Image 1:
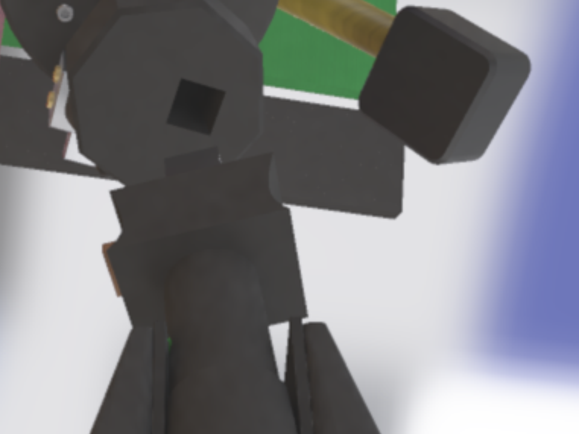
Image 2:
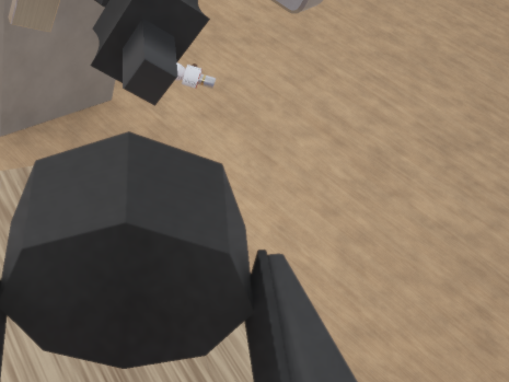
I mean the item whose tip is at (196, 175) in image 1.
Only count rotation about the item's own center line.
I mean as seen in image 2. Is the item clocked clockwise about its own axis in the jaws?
Yes
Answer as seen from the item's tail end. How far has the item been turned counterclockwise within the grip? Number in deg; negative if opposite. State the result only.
10.5
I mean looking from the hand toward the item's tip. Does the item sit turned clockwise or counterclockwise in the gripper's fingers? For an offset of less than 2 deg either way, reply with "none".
Counterclockwise
